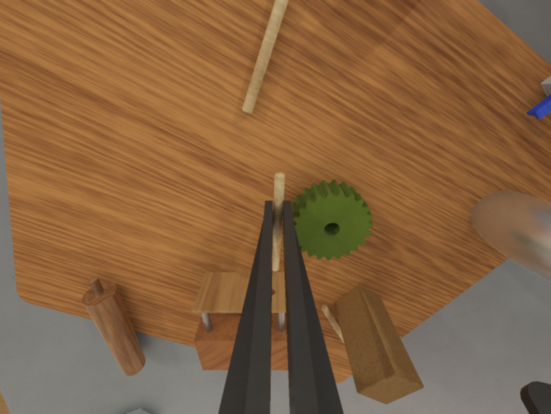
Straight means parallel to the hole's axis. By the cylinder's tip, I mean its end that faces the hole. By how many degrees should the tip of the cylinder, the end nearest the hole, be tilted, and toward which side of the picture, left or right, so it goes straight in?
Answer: 2° to the right

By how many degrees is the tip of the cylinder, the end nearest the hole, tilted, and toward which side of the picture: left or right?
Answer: 2° to the left

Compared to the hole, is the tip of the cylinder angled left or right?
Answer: Left.

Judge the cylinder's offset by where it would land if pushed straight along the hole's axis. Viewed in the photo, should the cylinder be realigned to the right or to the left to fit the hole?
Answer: Left

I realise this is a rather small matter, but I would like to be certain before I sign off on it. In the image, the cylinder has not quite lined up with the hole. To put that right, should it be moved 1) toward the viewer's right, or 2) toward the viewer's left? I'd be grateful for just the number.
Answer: 2
